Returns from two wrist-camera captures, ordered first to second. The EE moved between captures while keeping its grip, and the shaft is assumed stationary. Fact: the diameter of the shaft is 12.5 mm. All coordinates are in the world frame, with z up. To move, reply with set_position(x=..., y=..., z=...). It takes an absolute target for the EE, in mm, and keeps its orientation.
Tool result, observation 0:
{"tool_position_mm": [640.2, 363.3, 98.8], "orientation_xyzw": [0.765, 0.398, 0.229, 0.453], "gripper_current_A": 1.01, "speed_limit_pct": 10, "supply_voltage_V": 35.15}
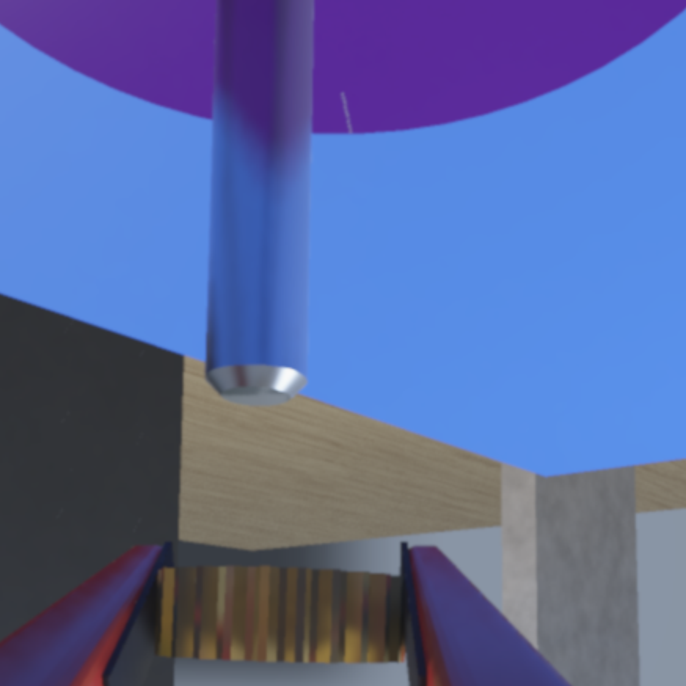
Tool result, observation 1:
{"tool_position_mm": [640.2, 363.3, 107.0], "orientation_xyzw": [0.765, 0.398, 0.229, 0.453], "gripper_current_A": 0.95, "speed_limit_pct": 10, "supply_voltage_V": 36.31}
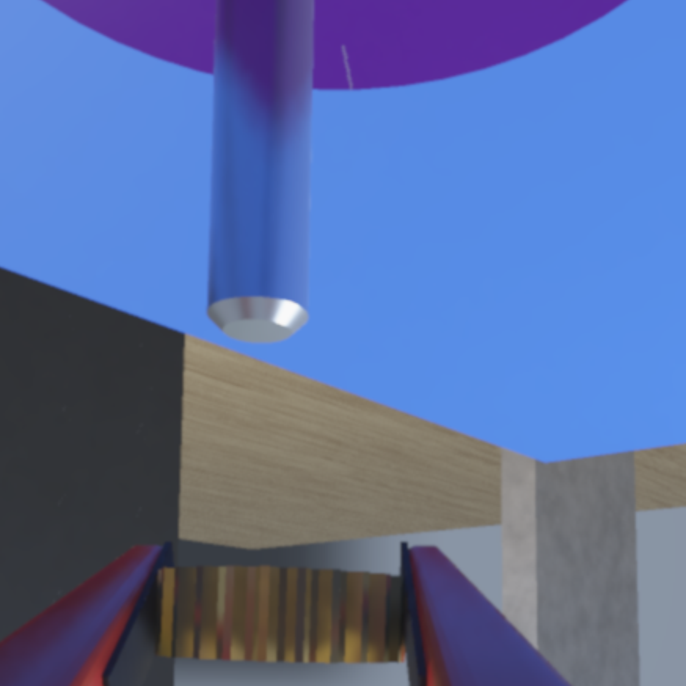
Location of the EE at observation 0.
[640.2, 363.3, 98.8]
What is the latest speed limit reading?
10%
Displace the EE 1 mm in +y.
set_position(x=640.2, y=364.3, z=107.0)
